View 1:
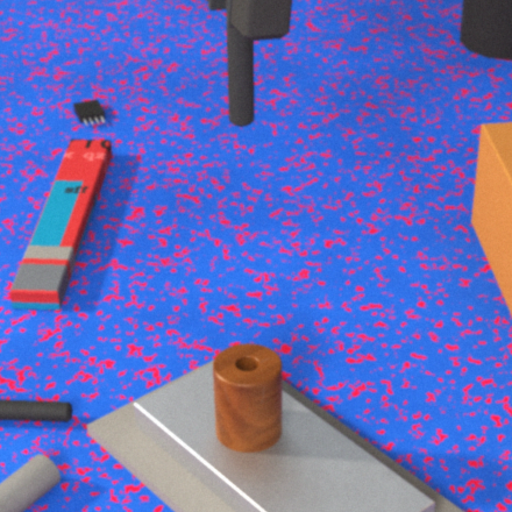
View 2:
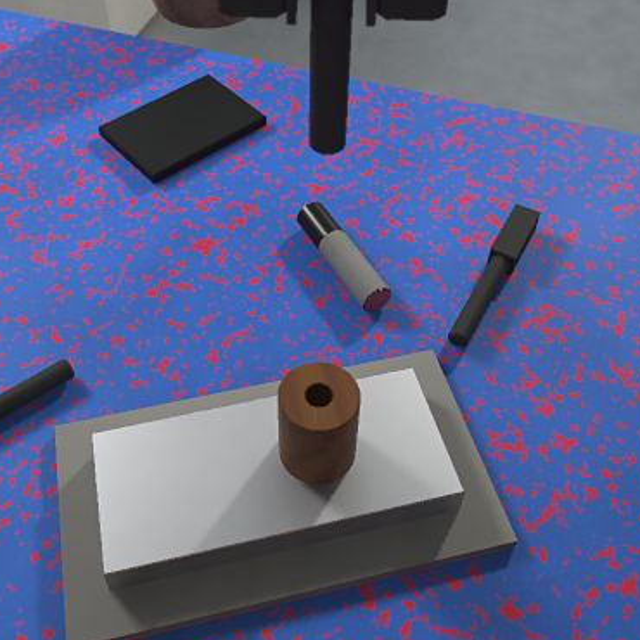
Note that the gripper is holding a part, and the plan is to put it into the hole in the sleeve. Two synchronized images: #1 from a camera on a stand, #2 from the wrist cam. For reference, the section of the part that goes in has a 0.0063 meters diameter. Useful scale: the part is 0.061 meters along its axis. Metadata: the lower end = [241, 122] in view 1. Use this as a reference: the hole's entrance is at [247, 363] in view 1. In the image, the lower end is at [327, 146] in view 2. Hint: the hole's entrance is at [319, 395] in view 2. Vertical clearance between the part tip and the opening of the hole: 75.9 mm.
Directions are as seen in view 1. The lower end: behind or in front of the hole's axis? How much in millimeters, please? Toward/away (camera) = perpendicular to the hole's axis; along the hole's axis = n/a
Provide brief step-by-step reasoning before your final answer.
View 1: lower end at [241, 122], hole at [247, 363]
View 2: lower end at [327, 146], hole at [319, 395]
Let g be the gap along the axis, d the offset away from view 1's camera, and s the offset to the right in view 1
s ≈ 0.0 mm
In view 1 it looks 59.8 mm out along the axis: 0.79 g + 0.62 d = 59.8
In view 2 it looks 0.0 mm across the axis (right is positive): 0.93 d - 0.38 s = 0.0
Solving: g = 75.7 mm, d = 0.0 mm
Final answer: 0.0 mm
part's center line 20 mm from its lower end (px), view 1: [240, 46]
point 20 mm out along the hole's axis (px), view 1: [246, 306]
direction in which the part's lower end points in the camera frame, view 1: [0.01, 0.80, 0.60]
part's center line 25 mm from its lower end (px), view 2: [331, 16]
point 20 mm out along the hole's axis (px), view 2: [320, 343]
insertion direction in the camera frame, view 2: [0.02, 0.69, 0.72]
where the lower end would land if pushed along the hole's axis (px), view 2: [319, 395]
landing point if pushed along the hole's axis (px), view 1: [247, 363]
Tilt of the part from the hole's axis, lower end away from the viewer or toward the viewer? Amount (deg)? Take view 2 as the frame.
0°
